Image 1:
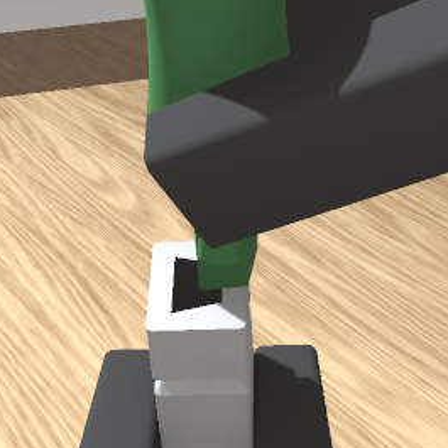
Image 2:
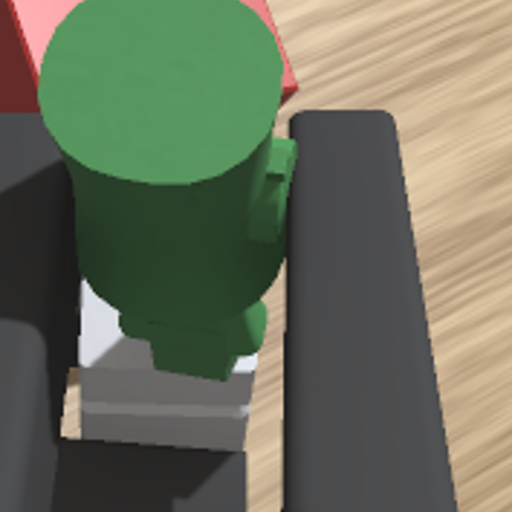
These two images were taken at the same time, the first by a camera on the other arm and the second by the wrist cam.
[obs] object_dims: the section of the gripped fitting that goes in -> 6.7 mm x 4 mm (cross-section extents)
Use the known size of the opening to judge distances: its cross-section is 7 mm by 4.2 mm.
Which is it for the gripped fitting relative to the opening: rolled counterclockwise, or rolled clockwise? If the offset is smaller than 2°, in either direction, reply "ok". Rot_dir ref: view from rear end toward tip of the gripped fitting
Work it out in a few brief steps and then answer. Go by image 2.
Across its tip, its midline runs from (145, 338) to (249, 356)
Matched to the opening, that would run from (144, 347) to (250, 347)
So it's rolled about 10° clockwise
=> Clockwise
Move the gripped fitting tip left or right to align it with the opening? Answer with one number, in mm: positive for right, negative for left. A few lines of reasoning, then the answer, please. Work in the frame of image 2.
Tip at (197, 347), opening at (169, 308)
Gap along the axis ≈ 0.4 mm
Pushed straight in, it lands at (197, 350)
Its miss has a component of 30.5 px right
Scale that way ≈ 16.11 px/mm
Offset = 30.5 / 16.11 = 1.9 mm
=> -1.9
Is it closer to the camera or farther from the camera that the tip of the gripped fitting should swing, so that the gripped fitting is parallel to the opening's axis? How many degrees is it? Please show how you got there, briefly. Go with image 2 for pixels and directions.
Tip at (197, 347)
30 mm back along its center line: (167, 128)
If it were straight, that would be at (218, 120)
The difference has a component of 11.3 px closer to the camera
At about 17.49 px/mm, that's 11.3 / 17.49 = 0.6 mm
Its rear end leans asin(0.6 / 30) = 1° that way, so its tip points farther from the camera
=> Closer, 1°
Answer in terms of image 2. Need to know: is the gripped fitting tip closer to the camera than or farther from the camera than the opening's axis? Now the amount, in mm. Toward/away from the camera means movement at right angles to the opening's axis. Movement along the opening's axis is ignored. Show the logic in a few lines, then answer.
Image 2: tip at (197, 347), opening at (169, 308)
Image 1: tip at (230, 265), opening at (197, 283)
Let g be the gap along the axis, d the offset away from image 2's camera, and s the offset to the right in image 2
s ≈ 1.9 mm
In image 2 it looks -2.3 mm out along the axis: 0.4 g + 0.92 d - 0.01 s = -2.3
In image 1 it looks 1.3 mm out along the axis: 0.74 g + 0.1 d + 0.67 s = 1.3
Solving: g = 0.4 mm, d = -2.7 mm
=> Closer, 2.7 mm
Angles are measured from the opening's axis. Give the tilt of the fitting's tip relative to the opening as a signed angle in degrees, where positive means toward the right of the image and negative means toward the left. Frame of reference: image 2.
+5°
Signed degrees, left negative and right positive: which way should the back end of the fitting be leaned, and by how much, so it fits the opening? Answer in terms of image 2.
+5°
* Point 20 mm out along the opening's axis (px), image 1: (179, 86)
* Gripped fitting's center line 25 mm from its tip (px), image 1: (217, 26)
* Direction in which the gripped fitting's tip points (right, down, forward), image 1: [0.03, 0.69, 0.73]
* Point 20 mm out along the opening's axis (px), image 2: (179, 163)
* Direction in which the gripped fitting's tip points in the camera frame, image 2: [0.02, 0.51, 0.86]
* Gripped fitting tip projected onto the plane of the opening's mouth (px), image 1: (230, 268)
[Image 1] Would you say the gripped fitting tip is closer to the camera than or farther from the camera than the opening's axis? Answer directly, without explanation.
Farther
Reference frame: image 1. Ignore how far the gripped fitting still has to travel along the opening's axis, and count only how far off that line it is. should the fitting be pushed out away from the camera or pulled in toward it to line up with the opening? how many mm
pulled in toward the camera, 1.5 mm
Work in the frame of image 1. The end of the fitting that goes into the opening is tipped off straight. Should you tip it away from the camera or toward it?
toward
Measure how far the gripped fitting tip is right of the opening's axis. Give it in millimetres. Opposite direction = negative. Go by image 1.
2.9
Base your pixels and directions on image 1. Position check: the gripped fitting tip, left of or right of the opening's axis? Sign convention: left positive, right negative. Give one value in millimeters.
-2.9
